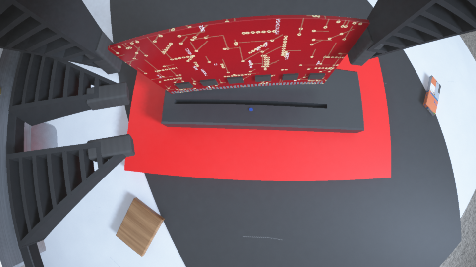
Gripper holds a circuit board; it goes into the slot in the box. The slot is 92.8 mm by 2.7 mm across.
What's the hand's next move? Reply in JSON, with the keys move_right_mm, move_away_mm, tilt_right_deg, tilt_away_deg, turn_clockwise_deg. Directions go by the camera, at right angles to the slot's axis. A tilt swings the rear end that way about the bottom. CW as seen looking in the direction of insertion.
{"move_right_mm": 3.3, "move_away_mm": -9.1, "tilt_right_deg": 4, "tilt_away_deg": 3, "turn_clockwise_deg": 4}
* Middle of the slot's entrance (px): [251, 102]
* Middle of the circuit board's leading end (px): [245, 85]
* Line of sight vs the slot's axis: 18°
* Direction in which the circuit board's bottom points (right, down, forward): [0.12, 0.11, 0.99]
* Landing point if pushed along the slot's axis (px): [245, 88]
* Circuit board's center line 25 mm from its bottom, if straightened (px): [245, 65]
